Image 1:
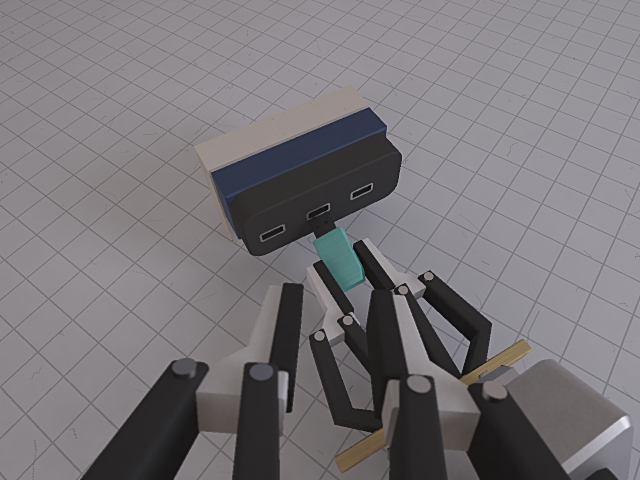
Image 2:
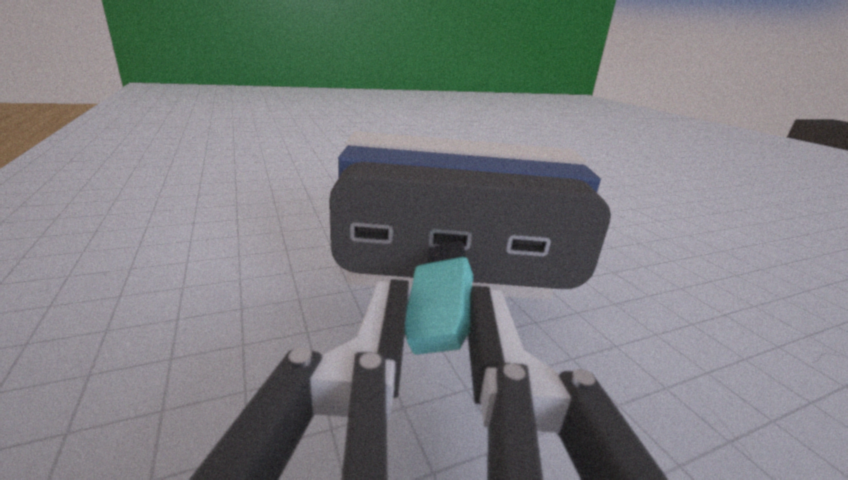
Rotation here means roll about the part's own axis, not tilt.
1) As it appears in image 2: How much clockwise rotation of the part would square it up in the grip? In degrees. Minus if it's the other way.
23

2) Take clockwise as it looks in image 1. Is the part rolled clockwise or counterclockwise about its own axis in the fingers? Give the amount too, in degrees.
Counterclockwise, 23 degrees

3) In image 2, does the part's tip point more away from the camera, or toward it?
Away

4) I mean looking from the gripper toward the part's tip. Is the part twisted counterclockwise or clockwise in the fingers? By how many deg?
Counterclockwise, 23 degrees
